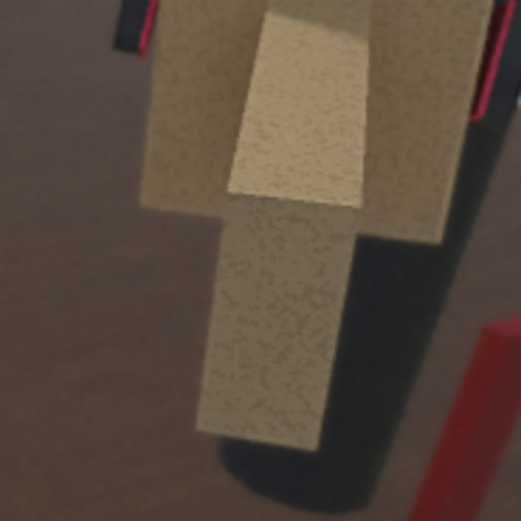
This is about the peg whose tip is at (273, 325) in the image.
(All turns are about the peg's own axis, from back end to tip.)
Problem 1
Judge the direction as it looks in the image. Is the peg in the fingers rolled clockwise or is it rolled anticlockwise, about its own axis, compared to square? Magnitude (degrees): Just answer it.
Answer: 8° anticlockwise
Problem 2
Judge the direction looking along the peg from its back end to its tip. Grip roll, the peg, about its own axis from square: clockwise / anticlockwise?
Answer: Clockwise
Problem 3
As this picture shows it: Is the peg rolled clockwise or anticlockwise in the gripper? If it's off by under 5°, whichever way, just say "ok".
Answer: Anticlockwise
